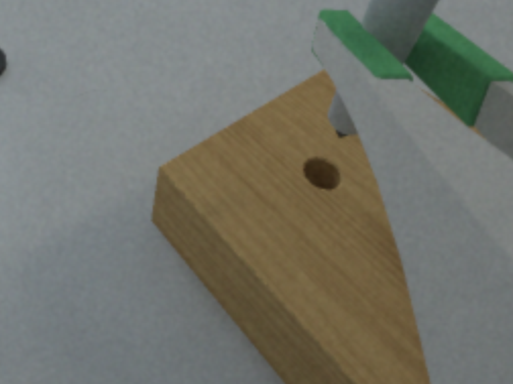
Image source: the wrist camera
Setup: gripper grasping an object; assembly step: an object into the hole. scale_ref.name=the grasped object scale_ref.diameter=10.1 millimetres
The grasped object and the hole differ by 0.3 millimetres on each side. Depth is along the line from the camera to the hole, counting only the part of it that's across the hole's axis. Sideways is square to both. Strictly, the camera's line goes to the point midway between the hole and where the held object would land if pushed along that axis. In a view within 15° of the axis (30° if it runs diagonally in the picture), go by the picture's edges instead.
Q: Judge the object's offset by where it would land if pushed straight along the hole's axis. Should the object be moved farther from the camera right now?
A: No

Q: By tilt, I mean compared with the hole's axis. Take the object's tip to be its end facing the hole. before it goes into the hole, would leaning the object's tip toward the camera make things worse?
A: no

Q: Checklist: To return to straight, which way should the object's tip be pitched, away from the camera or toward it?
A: The tip should be pitched 21° toward the camera.

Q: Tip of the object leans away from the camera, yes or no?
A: Yes
